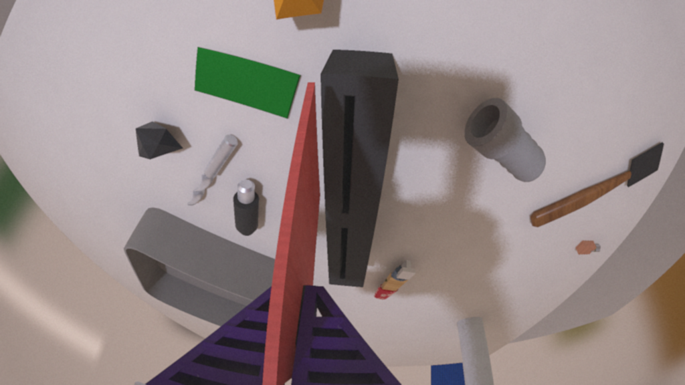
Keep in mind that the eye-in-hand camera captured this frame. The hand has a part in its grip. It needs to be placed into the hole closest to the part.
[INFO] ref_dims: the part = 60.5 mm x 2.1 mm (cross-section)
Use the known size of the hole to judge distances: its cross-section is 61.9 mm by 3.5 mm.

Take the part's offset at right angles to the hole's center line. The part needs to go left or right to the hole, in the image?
Right
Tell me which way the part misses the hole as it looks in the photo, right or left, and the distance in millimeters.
Left, 13.3 millimeters
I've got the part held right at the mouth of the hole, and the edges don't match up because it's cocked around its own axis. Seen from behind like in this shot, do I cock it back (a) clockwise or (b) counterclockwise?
b
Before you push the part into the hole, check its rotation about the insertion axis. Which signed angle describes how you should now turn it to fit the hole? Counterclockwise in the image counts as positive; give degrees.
+1.9°
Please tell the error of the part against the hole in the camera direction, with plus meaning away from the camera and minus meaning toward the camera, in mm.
-9.1 mm
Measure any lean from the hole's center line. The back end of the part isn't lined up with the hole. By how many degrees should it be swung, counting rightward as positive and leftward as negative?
-5.7°
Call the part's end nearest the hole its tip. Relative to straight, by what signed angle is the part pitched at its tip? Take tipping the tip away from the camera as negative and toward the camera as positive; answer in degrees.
+10.7°
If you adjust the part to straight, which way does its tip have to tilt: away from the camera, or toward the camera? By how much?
Away from the camera, 10.7 degrees
